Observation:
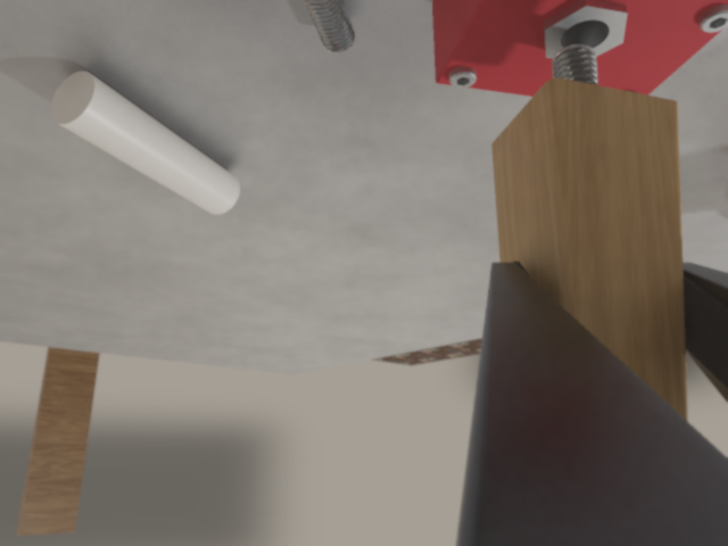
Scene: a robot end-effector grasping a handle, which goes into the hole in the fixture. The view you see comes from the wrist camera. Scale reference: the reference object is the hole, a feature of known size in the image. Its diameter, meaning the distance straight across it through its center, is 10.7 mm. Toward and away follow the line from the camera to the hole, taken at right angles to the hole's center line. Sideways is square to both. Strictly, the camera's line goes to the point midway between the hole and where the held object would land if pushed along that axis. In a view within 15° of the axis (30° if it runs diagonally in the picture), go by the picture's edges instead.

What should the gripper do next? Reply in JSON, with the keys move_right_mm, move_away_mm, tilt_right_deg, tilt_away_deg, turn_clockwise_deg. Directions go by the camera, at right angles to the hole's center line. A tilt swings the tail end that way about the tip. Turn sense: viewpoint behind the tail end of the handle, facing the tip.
{"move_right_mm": 2.9, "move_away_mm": -2.7, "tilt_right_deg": 4, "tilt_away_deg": 0, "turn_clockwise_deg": 0}
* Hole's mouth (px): (584, 36)
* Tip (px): (573, 57)
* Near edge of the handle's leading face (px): (571, 44)
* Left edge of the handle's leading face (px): (552, 61)
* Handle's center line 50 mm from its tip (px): (584, 258)
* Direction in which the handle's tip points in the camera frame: [0.06, -0.96, 0.29]
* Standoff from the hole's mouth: 3 mm
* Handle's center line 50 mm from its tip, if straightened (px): (600, 257)
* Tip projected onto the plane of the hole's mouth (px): (572, 47)
